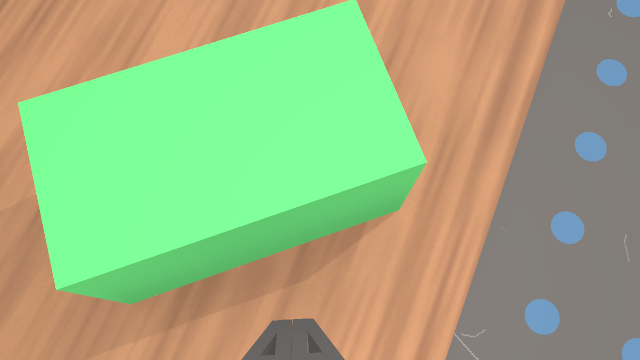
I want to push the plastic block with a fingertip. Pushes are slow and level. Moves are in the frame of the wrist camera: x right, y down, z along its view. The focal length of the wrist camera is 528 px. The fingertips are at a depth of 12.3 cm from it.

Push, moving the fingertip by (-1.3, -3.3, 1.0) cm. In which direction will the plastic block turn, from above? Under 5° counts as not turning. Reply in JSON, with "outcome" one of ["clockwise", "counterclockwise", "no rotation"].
{"outcome": "no rotation"}
